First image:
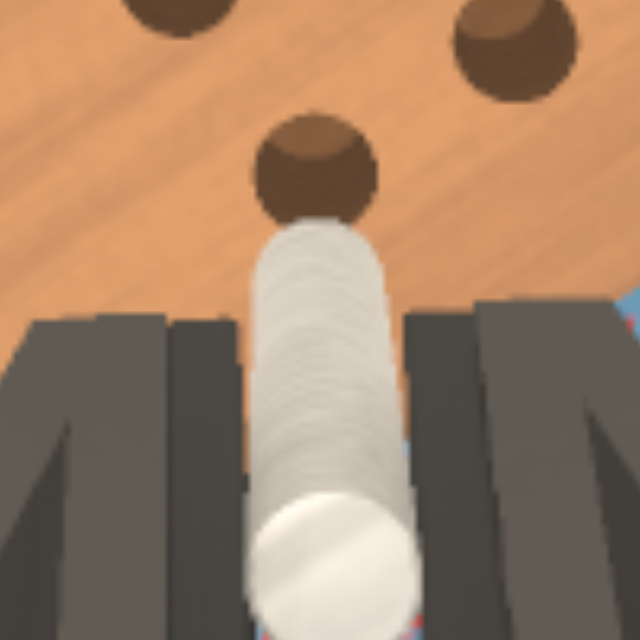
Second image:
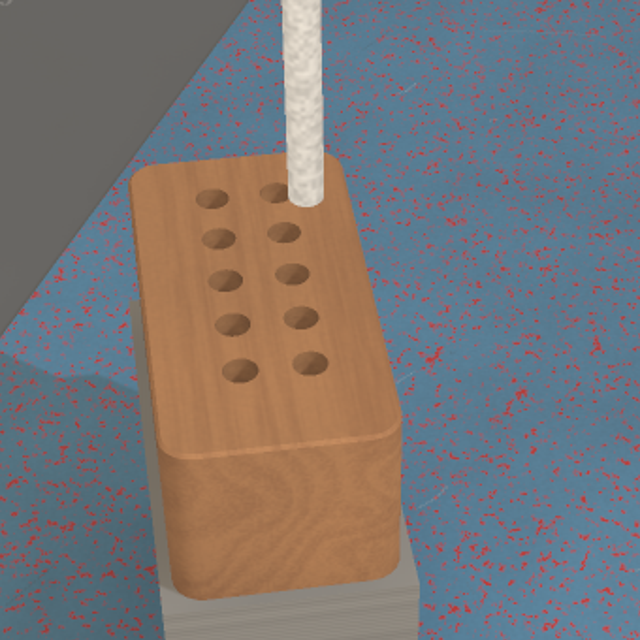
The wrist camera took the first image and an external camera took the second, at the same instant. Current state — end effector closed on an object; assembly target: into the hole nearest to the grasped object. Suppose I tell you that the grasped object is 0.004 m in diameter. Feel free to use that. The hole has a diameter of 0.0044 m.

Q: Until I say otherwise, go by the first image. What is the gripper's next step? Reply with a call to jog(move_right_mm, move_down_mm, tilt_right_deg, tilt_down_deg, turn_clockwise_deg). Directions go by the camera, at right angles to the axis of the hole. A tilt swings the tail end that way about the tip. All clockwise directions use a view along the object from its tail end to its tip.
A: jog(0.1, -0.1, 0, 0, 0)
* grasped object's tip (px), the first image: (318, 283)
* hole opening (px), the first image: (315, 175)
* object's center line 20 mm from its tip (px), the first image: (324, 391)
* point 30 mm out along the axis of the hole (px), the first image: (322, 301)
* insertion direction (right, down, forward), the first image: [0.10, 0.00, 1.00]
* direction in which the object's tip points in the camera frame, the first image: [0.10, 0.00, 1.00]
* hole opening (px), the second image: (310, 363)
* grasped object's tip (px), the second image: (306, 197)
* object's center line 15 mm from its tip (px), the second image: (303, 84)
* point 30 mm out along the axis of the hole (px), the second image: (304, 162)
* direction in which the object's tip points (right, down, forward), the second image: [-0.01, 0.71, 0.71]
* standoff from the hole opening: 25.4 mm
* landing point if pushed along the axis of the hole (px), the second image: (310, 364)
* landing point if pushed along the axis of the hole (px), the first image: (312, 178)
